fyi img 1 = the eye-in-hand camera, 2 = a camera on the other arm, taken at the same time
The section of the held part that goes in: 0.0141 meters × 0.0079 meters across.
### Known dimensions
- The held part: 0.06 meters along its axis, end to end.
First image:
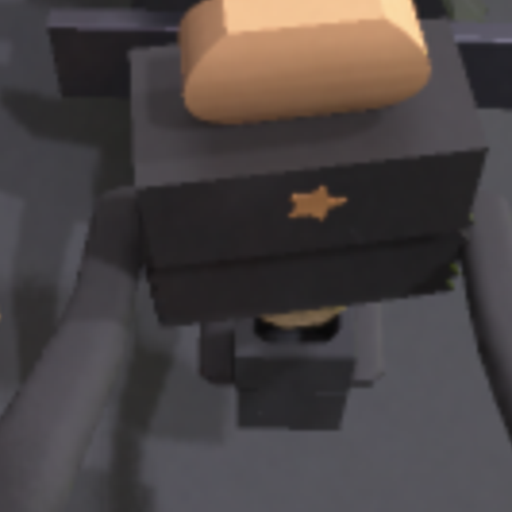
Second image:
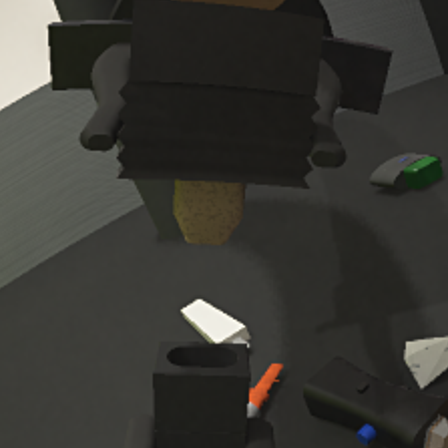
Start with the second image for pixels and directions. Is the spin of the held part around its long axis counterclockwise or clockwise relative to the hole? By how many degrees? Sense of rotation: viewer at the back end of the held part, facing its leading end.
8° counterclockwise
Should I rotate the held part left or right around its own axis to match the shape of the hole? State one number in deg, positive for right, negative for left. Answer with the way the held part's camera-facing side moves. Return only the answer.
-8
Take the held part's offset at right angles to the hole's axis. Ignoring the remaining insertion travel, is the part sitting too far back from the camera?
Yes.
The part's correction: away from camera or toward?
Toward the camera.
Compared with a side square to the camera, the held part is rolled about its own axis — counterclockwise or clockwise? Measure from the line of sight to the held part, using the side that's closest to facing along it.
Counterclockwise
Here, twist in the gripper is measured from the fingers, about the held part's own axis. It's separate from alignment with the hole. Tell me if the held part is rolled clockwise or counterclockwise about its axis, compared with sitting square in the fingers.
Counterclockwise
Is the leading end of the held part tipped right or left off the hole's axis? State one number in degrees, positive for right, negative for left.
-2
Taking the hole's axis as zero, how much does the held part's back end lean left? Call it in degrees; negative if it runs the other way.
-2
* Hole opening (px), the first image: (295, 319)
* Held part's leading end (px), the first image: (301, 310)
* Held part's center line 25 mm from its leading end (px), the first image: (301, 216)
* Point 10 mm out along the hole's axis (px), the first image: (298, 291)
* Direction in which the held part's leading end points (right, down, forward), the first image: [-0.04, 0.60, 0.80]
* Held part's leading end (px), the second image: (206, 241)
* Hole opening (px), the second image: (202, 356)
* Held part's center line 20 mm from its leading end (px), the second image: (213, 145)
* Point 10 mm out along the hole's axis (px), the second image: (203, 313)
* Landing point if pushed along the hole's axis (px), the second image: (203, 335)
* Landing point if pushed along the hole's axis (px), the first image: (295, 372)
